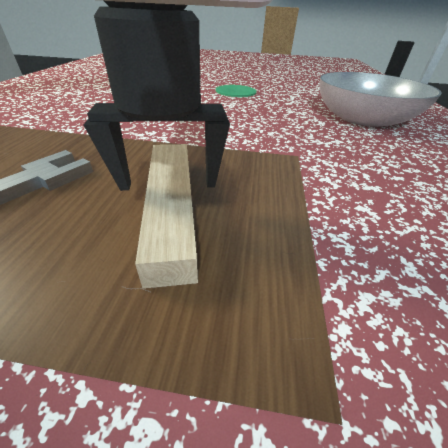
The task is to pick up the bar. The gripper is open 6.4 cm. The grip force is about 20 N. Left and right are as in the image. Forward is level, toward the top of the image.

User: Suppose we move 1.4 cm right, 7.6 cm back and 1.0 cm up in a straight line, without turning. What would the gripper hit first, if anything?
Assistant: Nothing
